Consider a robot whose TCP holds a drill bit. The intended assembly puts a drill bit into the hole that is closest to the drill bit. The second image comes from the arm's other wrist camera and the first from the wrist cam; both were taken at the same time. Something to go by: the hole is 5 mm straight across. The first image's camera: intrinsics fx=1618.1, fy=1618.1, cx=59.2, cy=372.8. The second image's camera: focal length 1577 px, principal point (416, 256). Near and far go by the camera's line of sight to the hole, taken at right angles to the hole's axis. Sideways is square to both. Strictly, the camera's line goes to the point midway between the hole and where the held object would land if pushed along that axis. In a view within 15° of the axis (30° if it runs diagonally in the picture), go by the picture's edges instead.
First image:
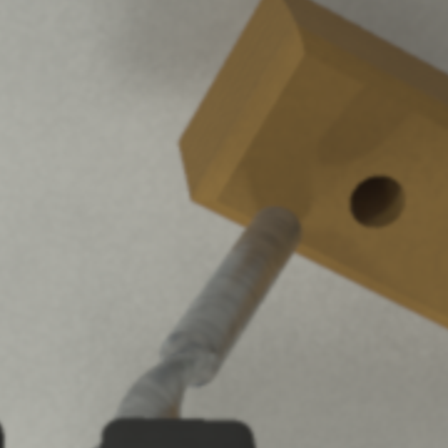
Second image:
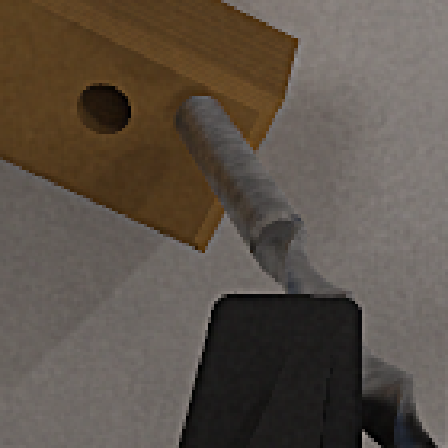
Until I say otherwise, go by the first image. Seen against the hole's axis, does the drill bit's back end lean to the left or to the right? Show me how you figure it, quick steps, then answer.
Leading end at (277, 229)
30 mm back along its center line: (172, 384)
If it were straight, that would be at (333, 393)
The difference has a component of 145.2 px to the left
At about 14.36 px/mm, that's 145.2 / 14.36 = 10.1 mm
Its back end leans asin(10.1 / 30) = 20° that way, so its leading end points to the right
=> Left

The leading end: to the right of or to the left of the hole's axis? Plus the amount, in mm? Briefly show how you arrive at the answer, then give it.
Leading end at (277, 229), hole at (377, 201)
Gap along the axis ≈ 4.0 mm
Pushed straight in, it lands at (271, 212)
Its miss has a component of 101.4 px to the left
Scale that way ≈ 11.6 px/mm
Offset = 101.4 / 11.6 = 8.7 mm
=> Left, 8.7 mm

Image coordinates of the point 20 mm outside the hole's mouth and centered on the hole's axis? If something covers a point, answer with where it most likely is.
(425, 296)

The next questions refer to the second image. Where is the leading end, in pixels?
(198, 118)

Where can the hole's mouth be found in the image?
(104, 109)

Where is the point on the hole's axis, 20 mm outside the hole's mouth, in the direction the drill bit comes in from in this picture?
(54, 205)

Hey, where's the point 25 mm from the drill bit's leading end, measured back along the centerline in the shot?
(275, 234)

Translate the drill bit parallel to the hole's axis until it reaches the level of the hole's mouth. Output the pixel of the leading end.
(204, 100)

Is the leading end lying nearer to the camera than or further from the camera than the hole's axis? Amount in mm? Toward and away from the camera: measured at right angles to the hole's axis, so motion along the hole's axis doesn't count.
Nearer, 4.9 mm

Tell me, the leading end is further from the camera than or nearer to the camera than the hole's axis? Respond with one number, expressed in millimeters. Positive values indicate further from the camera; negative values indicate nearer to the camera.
-4.9

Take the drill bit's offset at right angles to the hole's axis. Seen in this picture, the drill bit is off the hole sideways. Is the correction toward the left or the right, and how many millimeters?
Toward the left, 7.9 mm

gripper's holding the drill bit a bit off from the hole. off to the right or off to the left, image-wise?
to the right

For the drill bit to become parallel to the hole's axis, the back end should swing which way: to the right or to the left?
Left

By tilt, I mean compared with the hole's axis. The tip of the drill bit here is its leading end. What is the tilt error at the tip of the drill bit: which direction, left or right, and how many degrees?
Left, 19°
